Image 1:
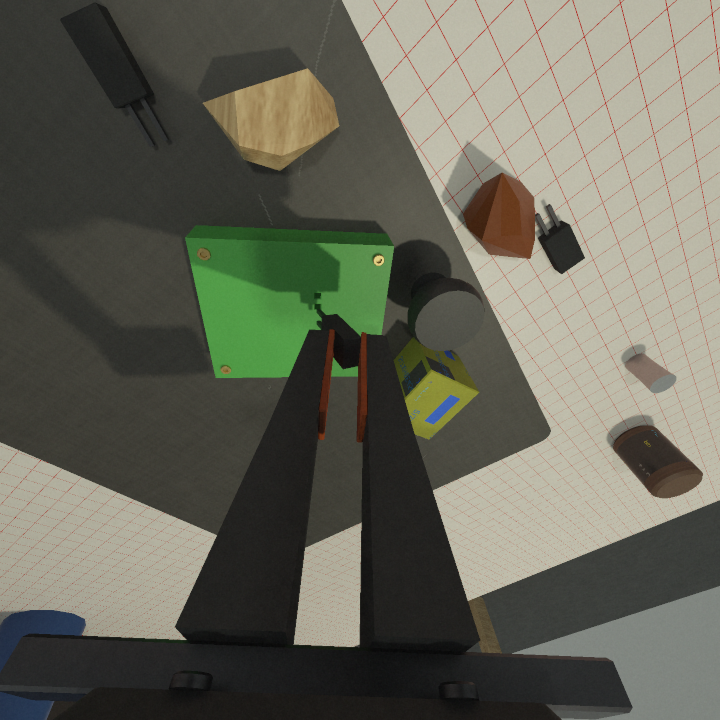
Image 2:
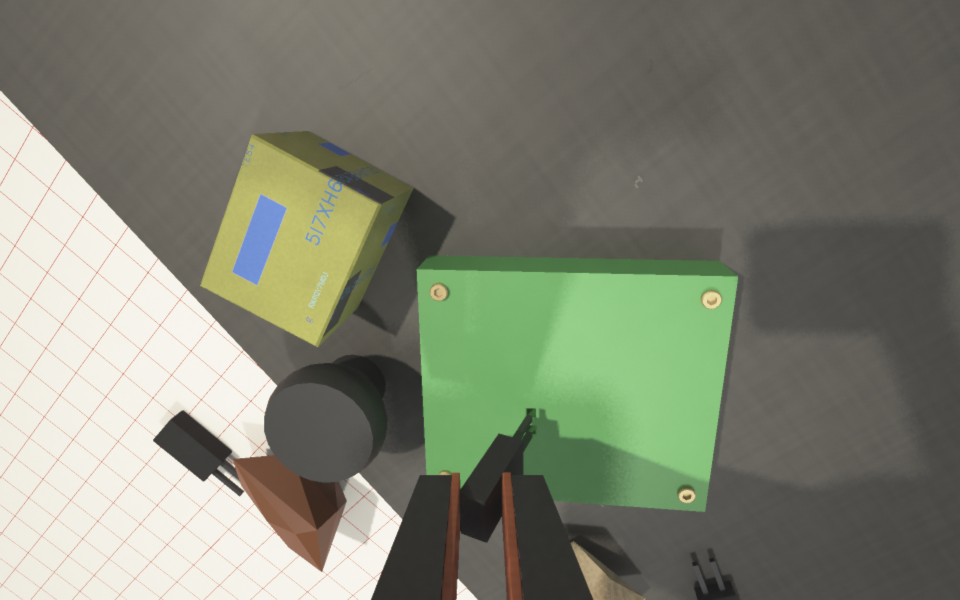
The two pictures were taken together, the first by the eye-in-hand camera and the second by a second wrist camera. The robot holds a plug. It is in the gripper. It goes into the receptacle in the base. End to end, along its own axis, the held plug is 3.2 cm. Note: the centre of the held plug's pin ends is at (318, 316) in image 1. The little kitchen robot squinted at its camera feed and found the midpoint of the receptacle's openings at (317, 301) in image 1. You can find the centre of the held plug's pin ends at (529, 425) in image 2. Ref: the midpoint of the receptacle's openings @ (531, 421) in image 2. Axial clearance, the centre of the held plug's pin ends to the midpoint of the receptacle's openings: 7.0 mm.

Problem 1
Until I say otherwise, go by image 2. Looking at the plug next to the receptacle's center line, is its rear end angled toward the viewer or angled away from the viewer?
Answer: away
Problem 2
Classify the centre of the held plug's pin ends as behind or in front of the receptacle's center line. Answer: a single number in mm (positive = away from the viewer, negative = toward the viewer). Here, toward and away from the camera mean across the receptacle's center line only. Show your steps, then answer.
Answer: Image 2: leading end at (529, 425), receptacle at (531, 421)
Image 1: leading end at (318, 316), receptacle at (317, 301)
Let g be the gap along the axis, d the offset away from image 2's camera, and s the offset to the right in image 2
s ≈ -0.3 mm
In image 2 it looks 1.0 mm out along the axis: 0.51 g + 0.86 d = 1.0
In image 1 it looks 6.0 mm out along the axis: 0.47 g - 0.88 d - 0.08 s = 6.0
Solving: g = 7.1 mm, d = -3.0 mm
Answer: -3.0
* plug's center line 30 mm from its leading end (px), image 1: (349, 350)
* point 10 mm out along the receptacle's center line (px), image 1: (318, 313)
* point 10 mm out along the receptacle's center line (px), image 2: (529, 442)
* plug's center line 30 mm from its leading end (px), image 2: (477, 511)
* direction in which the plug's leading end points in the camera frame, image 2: [0.43, -0.40, 0.81]
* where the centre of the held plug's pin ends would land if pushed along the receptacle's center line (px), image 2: (530, 411)
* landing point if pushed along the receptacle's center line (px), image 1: (317, 307)
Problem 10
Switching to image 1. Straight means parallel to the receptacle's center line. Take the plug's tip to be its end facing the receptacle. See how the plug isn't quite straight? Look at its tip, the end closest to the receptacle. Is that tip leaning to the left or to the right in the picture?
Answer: Left
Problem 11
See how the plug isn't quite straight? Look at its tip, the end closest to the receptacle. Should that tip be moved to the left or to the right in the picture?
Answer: Right
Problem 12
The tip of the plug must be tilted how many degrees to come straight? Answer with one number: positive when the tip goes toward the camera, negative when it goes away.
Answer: +7°
